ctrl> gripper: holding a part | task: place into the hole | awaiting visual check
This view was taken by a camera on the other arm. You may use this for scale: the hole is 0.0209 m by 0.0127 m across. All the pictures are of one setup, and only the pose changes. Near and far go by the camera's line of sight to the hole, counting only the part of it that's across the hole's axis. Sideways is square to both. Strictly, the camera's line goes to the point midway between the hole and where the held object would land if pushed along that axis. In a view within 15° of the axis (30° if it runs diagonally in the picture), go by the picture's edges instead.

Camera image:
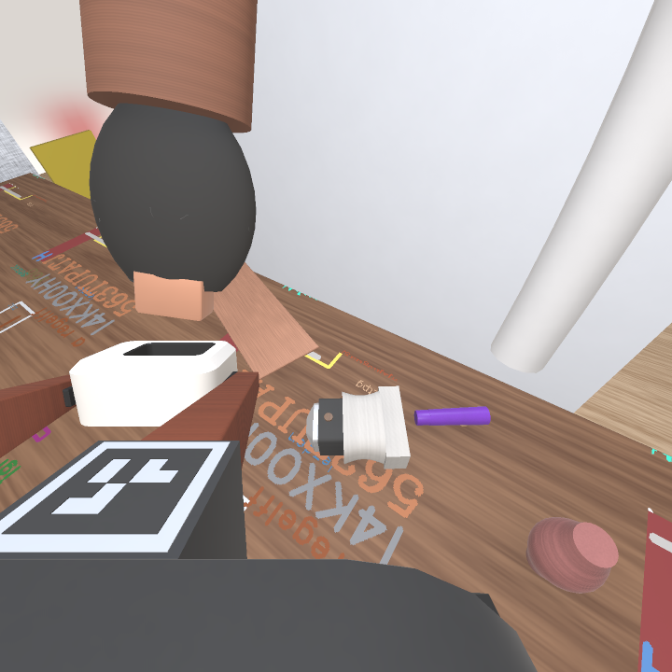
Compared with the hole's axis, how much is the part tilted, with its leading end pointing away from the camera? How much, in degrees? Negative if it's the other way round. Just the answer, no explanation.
8.8
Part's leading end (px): (176, 312)
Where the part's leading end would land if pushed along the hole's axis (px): (180, 343)

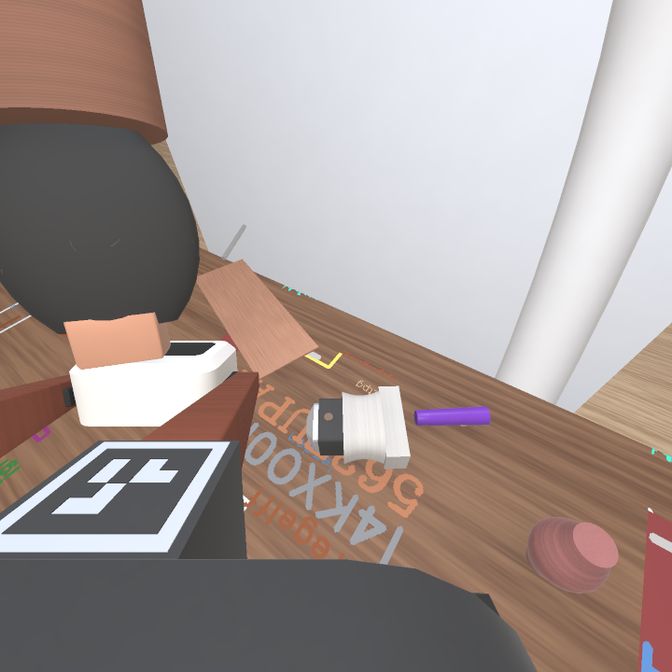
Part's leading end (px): (128, 357)
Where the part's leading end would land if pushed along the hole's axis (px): (129, 361)

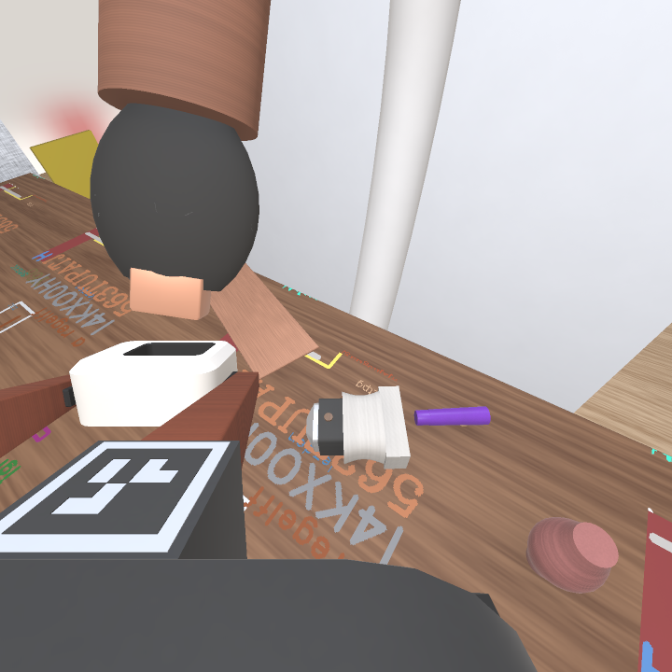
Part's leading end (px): (171, 312)
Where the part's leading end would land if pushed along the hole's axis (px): (176, 346)

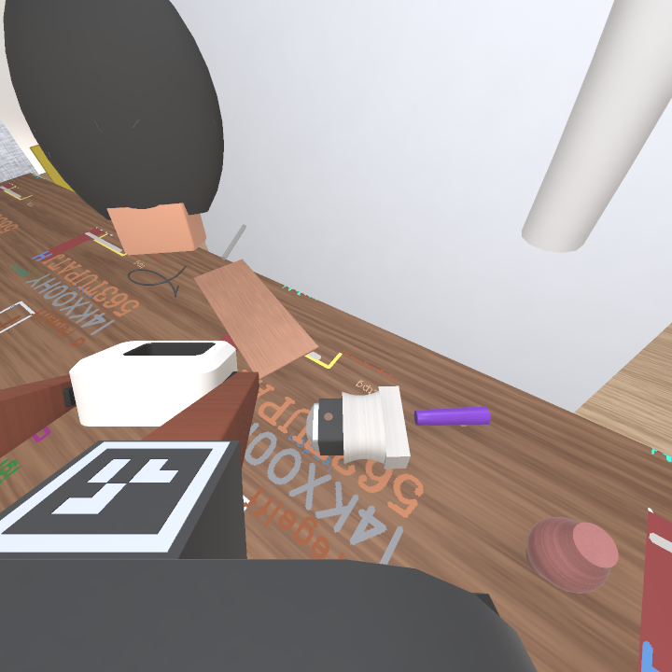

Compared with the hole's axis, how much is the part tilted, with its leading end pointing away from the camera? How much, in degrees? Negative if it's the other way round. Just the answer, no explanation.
14.8
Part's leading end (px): (168, 247)
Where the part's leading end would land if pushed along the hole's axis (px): (180, 346)

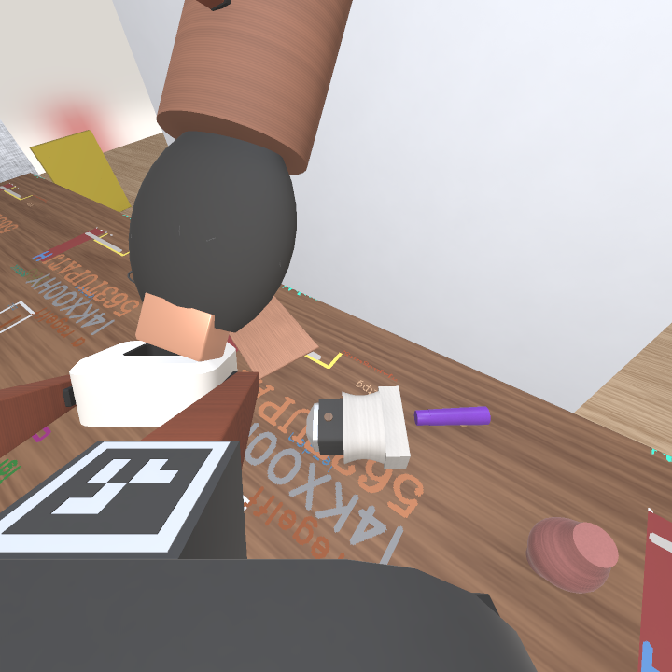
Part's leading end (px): (180, 348)
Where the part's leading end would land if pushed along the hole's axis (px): (181, 361)

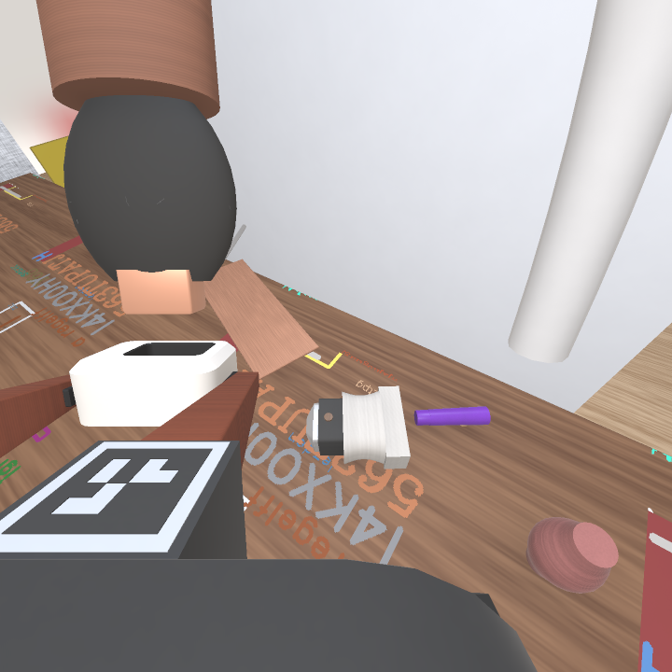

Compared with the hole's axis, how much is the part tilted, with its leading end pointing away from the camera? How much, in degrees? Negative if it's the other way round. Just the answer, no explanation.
0.0
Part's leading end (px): (167, 311)
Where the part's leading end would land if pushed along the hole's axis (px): (171, 348)

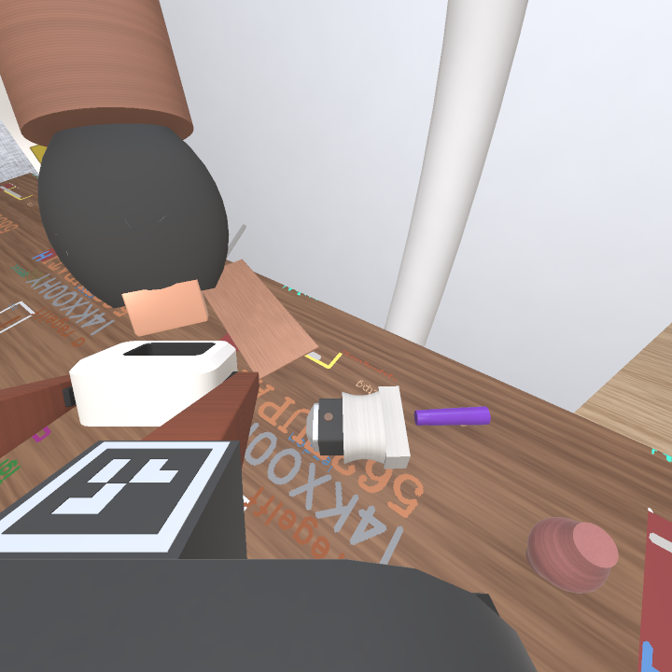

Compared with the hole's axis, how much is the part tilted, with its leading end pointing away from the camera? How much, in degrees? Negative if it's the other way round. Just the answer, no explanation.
-6.6
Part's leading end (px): (175, 326)
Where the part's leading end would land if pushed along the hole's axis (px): (178, 348)

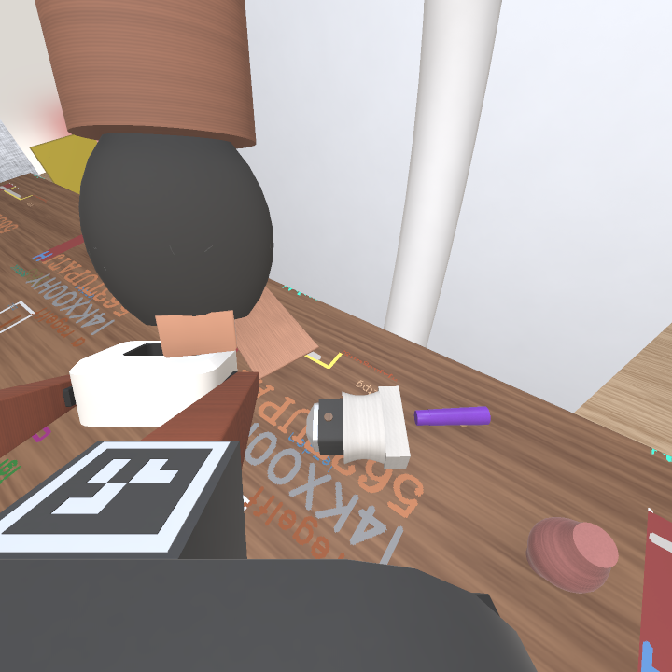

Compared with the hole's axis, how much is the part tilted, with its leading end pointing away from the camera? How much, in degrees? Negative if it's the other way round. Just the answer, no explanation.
7.0
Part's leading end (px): (203, 347)
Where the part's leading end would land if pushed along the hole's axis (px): (203, 350)
